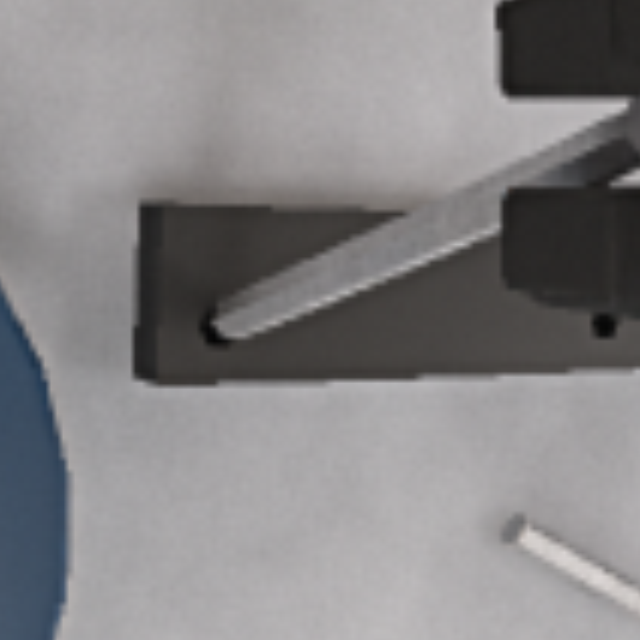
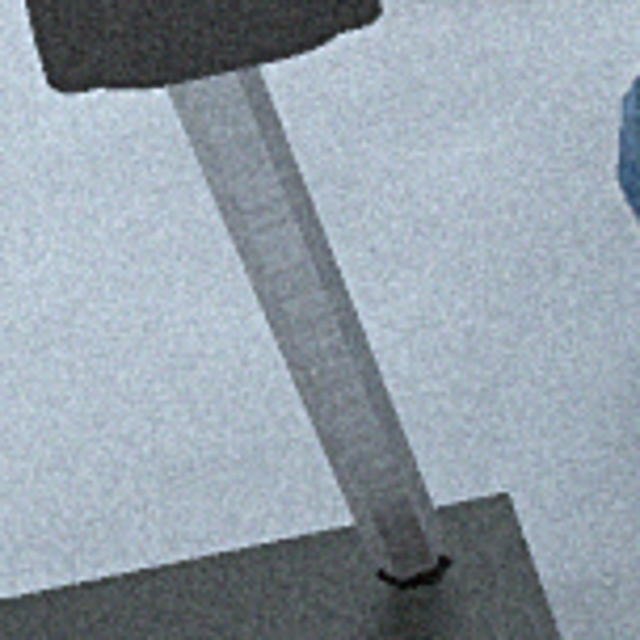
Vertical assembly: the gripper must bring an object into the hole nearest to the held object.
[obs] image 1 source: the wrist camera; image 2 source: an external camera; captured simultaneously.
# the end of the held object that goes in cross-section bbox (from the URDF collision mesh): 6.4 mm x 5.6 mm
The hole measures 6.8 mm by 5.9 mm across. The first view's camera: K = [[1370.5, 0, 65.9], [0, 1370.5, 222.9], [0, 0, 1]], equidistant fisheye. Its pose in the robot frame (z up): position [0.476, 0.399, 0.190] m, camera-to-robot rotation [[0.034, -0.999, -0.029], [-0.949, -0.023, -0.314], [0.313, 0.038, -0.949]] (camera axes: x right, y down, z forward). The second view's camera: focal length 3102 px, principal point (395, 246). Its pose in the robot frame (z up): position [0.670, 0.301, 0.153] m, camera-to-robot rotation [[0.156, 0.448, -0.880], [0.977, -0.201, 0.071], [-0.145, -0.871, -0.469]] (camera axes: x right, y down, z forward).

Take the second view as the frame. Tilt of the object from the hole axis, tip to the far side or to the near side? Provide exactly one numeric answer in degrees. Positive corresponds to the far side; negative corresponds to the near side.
+20

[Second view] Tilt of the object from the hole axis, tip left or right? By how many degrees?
Right, 8 degrees

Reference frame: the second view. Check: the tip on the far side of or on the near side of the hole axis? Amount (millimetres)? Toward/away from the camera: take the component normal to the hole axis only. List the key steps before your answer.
The second view: tip at (409, 549), hole at (414, 568)
The first view: tip at (229, 320), hole at (219, 327)
Let g be the gap along the axis, d the offset away from the second view's camera, and s the offset to the right in the second view
s ≈ -0.1 mm
In the second view it looks 1.5 mm out along the axis: 0.83 g + 0.56 d = 1.5
In the first view it looks -1.3 mm across the axis (down is positive): 0.99 d + 0.17 s = -1.3
Solving: g = 2.7 mm, d = -1.3 mm
Answer: Near side, 1.3 mm

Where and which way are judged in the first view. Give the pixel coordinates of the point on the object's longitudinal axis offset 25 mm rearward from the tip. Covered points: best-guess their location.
(335, 274)

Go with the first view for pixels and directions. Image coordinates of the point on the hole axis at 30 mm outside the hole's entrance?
(318, 353)

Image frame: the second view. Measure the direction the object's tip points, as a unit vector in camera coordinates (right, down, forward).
[0.23, 0.63, 0.74]

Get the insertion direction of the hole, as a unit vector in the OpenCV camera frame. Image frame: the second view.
[0.14, 0.87, 0.47]

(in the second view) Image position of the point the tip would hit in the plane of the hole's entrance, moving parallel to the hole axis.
(413, 577)

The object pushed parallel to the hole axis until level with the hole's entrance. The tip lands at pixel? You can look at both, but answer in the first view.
(221, 318)

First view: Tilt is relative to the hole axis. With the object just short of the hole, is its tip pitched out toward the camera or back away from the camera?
Out toward the camera

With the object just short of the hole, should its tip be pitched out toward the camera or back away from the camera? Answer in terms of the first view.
Back away from the camera
